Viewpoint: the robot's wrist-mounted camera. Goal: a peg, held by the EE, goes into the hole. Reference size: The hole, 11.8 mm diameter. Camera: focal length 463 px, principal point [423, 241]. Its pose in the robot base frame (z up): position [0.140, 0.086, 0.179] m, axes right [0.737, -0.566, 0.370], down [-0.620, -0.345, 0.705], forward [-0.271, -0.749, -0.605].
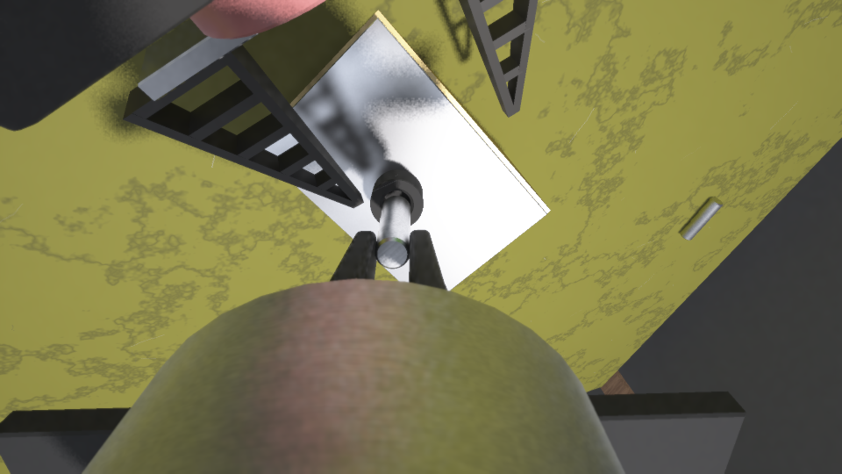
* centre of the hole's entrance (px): [396, 204]
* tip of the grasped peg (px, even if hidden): [396, 208]
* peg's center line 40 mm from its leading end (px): [392, 250]
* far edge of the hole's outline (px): [395, 218]
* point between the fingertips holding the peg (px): [393, 245]
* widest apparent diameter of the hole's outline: 28 px
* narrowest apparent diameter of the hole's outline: 26 px
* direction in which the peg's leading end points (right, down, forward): [-0.02, -0.41, 0.91]
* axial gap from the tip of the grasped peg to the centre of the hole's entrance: 3.9 mm
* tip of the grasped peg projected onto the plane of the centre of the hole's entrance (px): [396, 204]
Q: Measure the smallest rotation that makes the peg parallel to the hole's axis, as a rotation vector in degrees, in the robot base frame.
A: [0, 0, 0]
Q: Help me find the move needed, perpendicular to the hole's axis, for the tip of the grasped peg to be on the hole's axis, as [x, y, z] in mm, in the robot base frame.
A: [0.0, 0.0, 0.0]
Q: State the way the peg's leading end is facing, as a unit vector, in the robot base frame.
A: [-0.01, -0.53, -0.85]
